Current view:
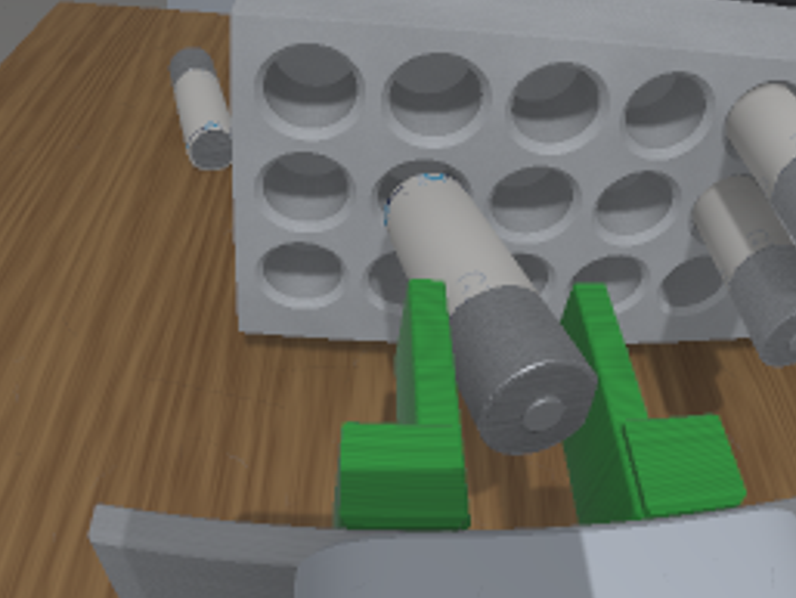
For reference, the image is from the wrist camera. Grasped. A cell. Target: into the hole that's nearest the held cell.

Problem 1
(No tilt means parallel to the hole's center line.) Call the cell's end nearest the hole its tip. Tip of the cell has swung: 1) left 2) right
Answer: 1

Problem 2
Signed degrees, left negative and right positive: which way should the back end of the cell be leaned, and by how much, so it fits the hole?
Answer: -13°

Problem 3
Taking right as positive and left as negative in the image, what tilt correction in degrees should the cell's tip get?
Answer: 13°

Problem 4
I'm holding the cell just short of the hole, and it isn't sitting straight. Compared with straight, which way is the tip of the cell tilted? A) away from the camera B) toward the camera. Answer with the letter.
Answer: A

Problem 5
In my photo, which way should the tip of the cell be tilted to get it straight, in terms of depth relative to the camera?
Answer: Toward the camera

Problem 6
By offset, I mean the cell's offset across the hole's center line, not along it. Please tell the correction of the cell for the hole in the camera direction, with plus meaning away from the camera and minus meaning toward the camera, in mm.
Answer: +4 mm
